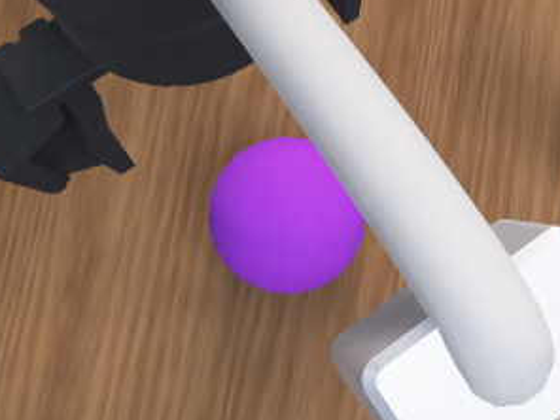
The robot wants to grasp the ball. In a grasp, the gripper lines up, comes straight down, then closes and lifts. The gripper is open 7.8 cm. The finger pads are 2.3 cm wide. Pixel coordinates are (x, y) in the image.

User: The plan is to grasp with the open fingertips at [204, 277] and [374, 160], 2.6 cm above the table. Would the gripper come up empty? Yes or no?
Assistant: No
